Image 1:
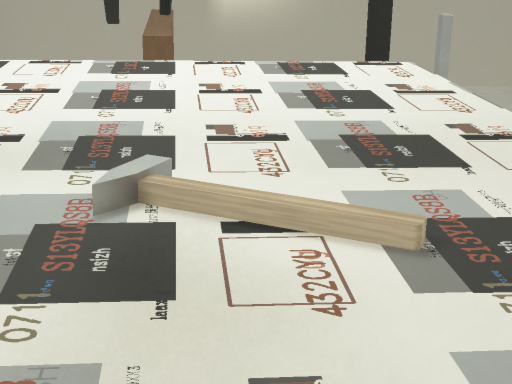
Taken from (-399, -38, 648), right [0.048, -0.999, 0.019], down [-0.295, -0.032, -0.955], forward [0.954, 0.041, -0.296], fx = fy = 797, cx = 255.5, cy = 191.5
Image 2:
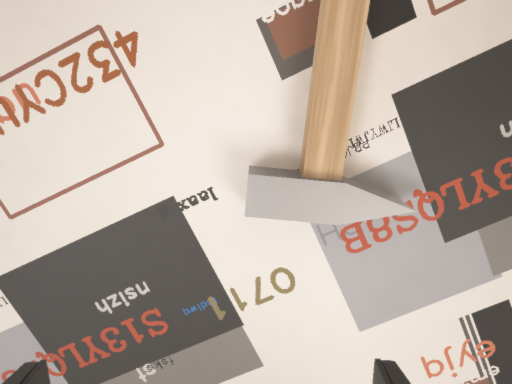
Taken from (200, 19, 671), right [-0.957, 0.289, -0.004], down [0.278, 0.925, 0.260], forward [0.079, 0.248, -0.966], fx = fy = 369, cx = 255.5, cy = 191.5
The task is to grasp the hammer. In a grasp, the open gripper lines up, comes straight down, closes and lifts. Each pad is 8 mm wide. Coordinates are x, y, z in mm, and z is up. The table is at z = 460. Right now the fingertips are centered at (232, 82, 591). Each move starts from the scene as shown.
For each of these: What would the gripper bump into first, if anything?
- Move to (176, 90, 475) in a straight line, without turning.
The hammer
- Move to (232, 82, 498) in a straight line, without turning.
Nothing
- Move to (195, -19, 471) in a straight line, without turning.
The hammer
